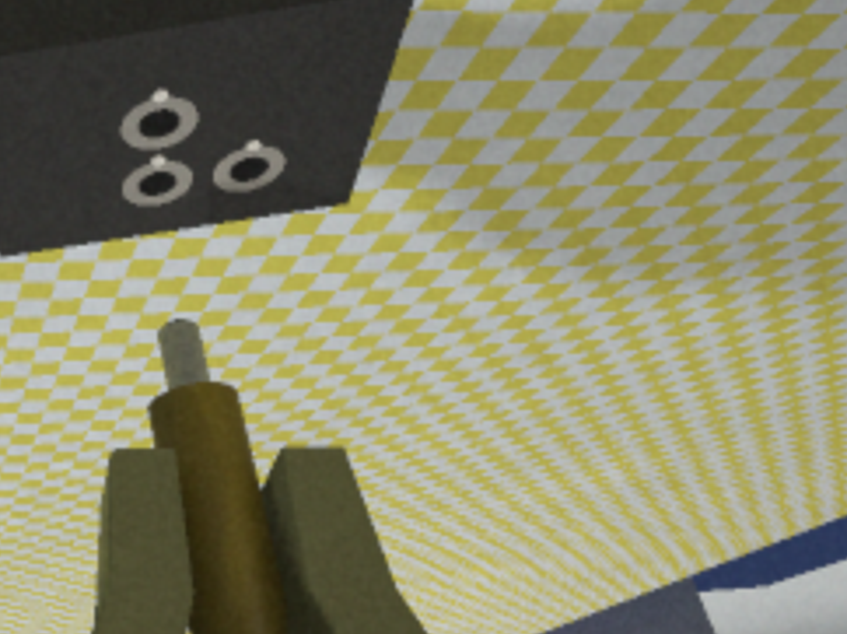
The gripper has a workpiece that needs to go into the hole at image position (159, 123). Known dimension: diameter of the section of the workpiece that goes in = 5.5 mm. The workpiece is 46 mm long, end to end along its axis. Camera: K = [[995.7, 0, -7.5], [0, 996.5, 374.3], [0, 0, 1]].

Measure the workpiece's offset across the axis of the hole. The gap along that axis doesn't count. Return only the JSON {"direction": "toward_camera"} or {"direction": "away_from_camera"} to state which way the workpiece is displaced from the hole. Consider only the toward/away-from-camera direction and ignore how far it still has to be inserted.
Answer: {"direction": "away_from_camera"}

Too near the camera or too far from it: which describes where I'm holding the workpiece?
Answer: Too far from it.

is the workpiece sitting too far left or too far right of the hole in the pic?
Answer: too far left

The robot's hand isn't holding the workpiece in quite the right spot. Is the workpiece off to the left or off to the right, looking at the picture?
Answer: It's off to the left.
